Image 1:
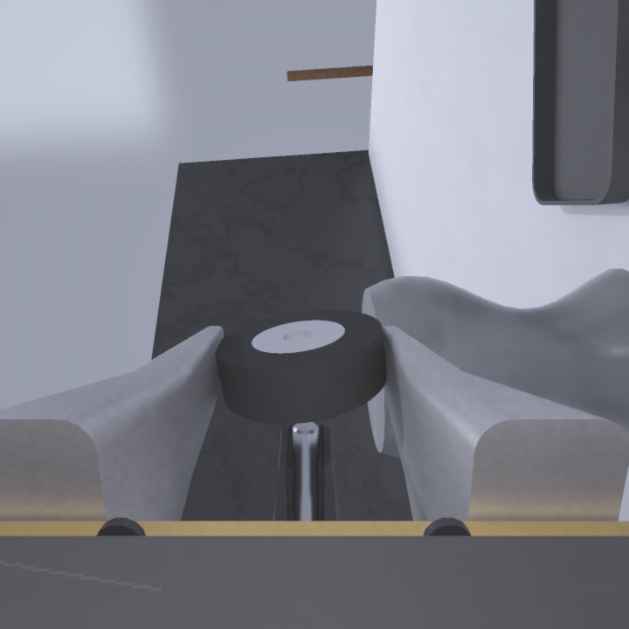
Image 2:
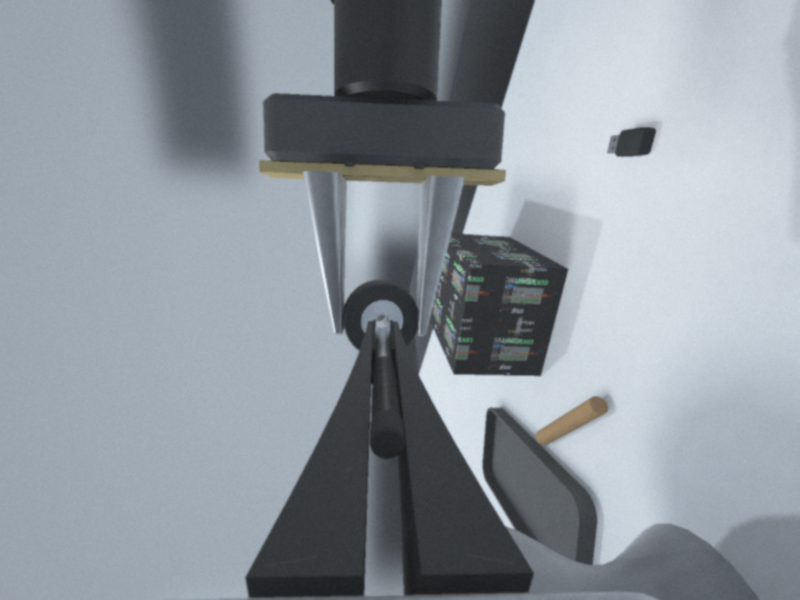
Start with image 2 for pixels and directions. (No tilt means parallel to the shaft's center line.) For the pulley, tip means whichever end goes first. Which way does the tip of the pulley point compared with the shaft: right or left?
Right
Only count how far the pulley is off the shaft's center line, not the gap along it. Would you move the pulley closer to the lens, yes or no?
No
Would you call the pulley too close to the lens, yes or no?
Yes
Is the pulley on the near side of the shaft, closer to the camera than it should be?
Yes
